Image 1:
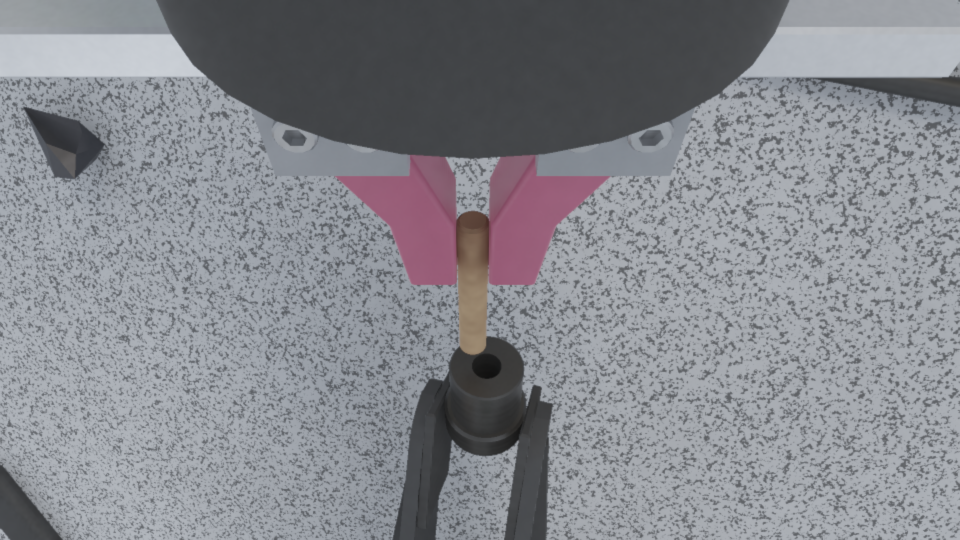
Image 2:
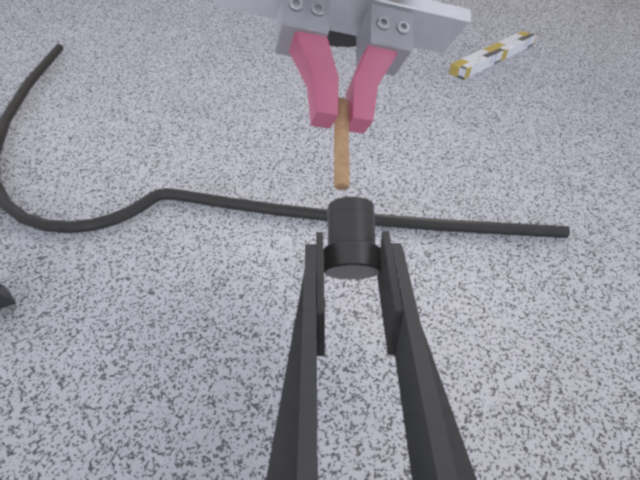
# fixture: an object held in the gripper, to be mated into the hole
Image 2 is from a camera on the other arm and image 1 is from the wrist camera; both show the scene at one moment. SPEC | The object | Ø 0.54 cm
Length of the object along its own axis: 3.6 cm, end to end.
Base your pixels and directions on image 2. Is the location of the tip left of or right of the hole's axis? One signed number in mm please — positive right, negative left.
-3.1
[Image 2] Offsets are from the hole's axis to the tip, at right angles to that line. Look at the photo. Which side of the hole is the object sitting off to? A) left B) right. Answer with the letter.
A
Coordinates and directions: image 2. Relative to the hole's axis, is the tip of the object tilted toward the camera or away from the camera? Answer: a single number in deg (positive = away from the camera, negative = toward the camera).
0
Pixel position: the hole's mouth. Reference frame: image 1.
(486, 366)
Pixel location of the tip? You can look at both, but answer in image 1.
(472, 344)
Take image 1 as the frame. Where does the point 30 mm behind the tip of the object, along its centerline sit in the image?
(472, 244)
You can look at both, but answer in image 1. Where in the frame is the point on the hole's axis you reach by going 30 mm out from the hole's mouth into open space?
(489, 274)
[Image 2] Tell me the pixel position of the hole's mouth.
(351, 205)
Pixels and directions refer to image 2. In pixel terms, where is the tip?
(341, 188)
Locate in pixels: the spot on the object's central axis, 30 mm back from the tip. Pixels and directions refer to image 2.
(341, 114)
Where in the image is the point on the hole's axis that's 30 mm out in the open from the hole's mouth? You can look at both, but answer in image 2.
(349, 130)
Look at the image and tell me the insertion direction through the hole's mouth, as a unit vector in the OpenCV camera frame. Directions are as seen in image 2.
[0.00, 0.95, -0.32]
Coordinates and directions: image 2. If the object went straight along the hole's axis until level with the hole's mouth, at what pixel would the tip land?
(342, 205)
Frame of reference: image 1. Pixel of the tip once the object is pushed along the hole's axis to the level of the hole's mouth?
(472, 362)
